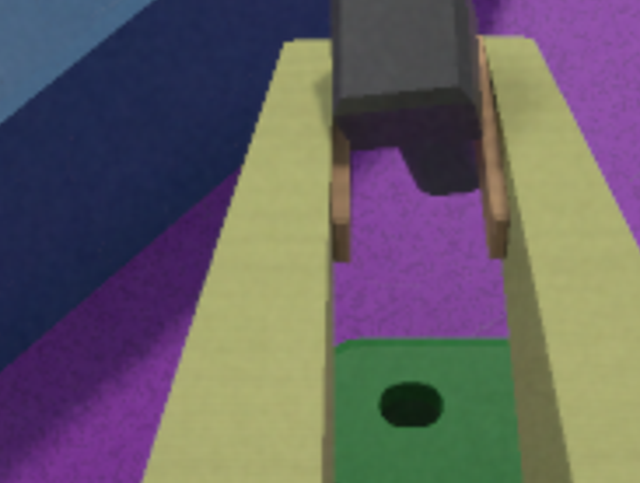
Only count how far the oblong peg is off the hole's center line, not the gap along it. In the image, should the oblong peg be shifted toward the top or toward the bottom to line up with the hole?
Toward the bottom

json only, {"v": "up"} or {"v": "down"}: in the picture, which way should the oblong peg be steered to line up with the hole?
{"v": "down"}

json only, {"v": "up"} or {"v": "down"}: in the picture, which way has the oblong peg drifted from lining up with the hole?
{"v": "up"}

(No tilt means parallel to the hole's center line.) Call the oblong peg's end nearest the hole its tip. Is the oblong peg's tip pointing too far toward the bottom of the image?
No

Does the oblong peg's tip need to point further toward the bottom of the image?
Yes

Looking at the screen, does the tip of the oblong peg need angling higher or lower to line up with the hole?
Lower

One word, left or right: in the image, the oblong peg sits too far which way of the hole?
right

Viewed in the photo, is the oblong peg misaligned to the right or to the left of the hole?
Right

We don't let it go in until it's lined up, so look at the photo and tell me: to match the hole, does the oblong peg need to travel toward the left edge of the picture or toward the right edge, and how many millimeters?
Toward the left edge, 3.6 mm

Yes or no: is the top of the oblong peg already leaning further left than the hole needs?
yes
